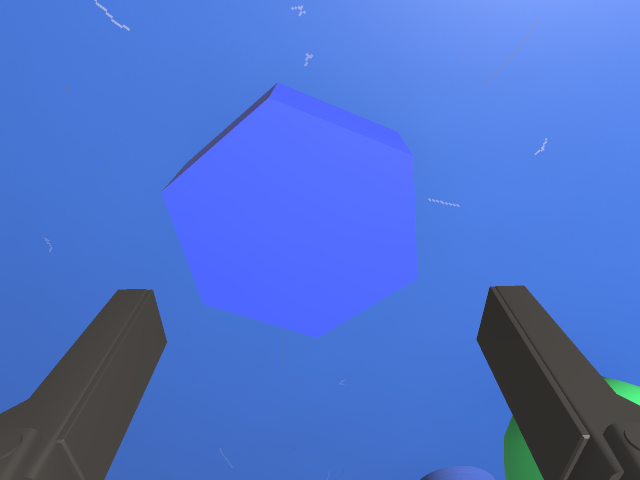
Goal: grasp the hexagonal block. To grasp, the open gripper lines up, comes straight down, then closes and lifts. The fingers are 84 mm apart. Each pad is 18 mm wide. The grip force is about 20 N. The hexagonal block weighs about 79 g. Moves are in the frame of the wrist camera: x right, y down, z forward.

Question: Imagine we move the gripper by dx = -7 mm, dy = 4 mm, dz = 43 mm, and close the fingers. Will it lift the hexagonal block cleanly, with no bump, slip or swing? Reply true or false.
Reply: false

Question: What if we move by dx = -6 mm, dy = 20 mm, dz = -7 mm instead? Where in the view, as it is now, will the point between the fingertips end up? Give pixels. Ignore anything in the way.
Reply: (296, 403)

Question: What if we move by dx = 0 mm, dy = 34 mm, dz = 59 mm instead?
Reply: (320, 371)

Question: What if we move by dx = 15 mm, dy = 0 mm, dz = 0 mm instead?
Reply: (377, 315)

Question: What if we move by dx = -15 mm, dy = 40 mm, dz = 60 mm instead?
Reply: (283, 383)

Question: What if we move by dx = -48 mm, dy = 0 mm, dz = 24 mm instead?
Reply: (171, 300)

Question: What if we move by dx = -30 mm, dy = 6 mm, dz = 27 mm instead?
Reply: (229, 319)
